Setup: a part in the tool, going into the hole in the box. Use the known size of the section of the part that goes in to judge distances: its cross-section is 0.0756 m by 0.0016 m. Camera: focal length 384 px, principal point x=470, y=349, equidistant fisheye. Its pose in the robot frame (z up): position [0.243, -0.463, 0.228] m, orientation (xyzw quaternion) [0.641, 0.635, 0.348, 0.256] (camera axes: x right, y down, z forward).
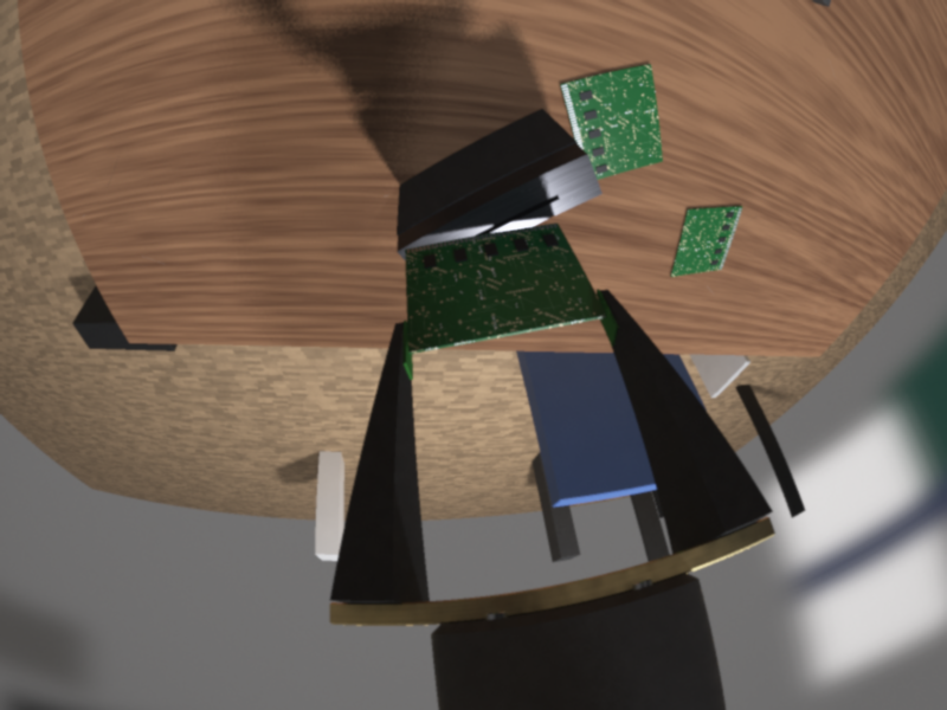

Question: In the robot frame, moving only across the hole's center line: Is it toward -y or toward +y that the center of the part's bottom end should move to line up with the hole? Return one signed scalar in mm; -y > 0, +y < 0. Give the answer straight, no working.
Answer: -3.6
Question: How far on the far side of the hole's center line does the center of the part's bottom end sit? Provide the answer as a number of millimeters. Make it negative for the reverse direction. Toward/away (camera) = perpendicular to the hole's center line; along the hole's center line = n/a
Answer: -1.2
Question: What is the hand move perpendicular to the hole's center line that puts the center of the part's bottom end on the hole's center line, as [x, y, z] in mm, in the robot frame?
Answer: [0.2, 3.6, 0.0]
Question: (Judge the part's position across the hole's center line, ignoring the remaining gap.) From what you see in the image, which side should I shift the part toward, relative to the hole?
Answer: The right
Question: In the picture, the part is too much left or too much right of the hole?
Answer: Too much left
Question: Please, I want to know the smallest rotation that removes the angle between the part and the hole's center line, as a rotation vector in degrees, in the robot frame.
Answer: [1, 0, 0]
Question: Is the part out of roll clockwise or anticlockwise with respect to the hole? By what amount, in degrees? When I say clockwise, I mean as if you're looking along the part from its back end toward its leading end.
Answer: clockwise, 22 degrees
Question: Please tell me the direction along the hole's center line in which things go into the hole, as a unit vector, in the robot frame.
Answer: [0.00, 0.00, -1.00]
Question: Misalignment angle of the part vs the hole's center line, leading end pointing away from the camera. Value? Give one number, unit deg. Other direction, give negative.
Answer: -1
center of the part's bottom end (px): x=482, y=235
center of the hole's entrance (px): x=488, y=231
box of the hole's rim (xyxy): [421, 194, 559, 267]
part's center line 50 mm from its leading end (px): x=503, y=307
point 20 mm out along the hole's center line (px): x=495, y=255
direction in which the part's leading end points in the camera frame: [-0.14, -0.77, 0.62]
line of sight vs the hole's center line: 34 degrees
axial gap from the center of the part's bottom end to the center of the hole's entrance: 4.1 mm
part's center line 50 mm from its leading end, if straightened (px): x=500, y=307
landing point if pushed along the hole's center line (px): x=481, y=231
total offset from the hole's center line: 3.6 mm
